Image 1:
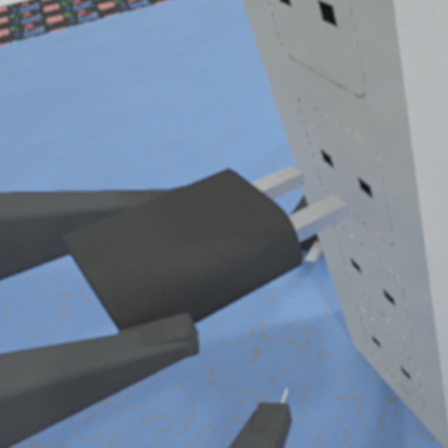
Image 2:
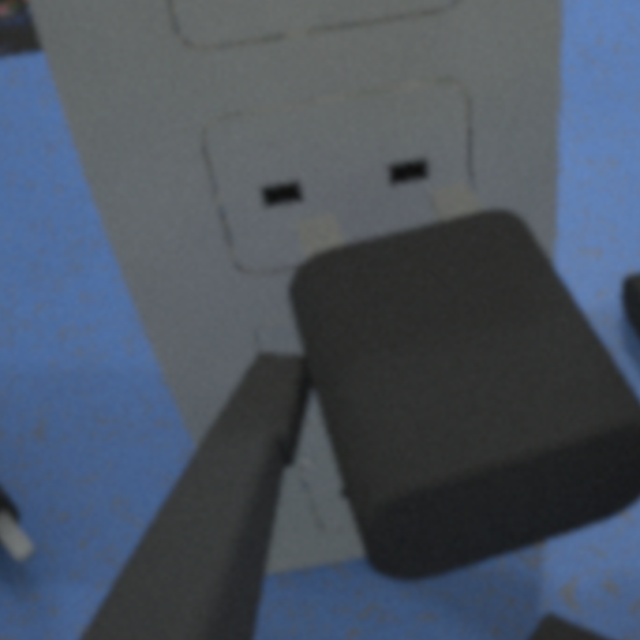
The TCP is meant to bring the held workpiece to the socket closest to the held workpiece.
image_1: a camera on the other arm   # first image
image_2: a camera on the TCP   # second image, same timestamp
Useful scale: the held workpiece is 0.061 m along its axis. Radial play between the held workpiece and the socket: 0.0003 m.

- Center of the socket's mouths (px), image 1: (345, 172)
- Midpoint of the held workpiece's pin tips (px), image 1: (320, 188)
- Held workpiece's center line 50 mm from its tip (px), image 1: (144, 272)
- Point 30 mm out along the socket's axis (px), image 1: (254, 217)
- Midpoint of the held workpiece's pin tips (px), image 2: (382, 209)
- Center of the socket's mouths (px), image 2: (345, 183)
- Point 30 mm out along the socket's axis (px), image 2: (374, 310)
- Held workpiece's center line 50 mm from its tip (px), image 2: (487, 441)
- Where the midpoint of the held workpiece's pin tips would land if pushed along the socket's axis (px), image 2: (371, 167)
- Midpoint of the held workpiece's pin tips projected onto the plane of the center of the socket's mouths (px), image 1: (352, 172)
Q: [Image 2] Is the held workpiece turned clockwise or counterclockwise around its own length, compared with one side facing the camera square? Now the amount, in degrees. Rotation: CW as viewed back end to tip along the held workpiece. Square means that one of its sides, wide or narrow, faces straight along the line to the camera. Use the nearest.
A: Clockwise, 12.2°
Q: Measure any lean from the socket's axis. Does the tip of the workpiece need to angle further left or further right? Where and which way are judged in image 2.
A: Further right
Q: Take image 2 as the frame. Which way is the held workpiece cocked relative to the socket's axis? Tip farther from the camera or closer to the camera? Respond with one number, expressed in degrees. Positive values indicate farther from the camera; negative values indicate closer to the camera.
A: 4.2
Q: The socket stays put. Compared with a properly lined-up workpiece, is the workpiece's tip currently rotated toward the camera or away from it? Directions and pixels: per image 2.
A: The tip is rotated 4.2° away from the camera.
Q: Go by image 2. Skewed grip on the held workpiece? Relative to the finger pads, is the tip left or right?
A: Left
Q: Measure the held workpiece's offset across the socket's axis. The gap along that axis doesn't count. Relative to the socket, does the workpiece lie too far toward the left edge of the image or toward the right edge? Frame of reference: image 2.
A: It lies too far toward the right edge.
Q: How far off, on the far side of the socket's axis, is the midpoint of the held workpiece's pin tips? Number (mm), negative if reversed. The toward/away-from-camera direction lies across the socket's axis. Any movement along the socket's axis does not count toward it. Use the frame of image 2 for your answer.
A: -1.9
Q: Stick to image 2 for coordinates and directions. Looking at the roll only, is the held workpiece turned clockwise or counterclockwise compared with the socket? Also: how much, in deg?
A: 0.0°
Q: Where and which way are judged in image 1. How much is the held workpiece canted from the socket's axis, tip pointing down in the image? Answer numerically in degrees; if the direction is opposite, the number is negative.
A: 0.9
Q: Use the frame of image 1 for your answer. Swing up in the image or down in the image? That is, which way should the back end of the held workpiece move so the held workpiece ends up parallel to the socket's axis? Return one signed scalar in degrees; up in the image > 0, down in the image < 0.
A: -0.9
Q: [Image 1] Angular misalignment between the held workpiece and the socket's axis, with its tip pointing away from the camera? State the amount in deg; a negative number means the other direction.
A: 6.6
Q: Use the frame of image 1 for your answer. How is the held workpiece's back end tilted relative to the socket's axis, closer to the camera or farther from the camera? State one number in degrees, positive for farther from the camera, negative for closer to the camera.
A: -6.6
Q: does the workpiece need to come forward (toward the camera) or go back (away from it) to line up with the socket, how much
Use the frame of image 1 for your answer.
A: back, 5.3 mm
